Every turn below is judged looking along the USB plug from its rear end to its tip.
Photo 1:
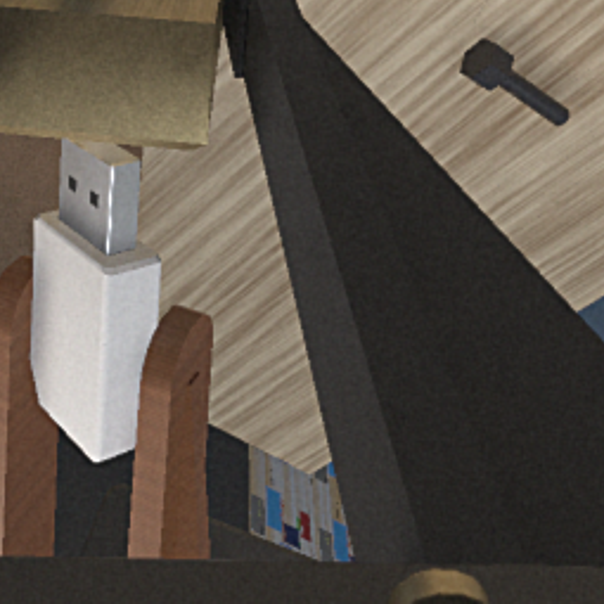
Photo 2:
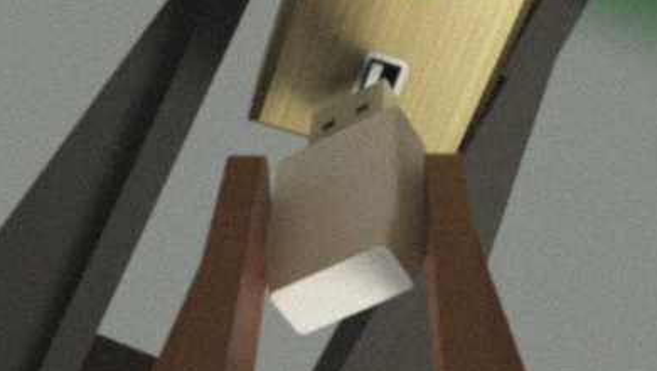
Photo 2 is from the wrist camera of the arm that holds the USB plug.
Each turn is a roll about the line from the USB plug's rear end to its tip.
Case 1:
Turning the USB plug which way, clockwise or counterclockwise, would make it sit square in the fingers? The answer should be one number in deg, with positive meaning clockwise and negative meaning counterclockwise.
29

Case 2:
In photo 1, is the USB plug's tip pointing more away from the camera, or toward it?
toward
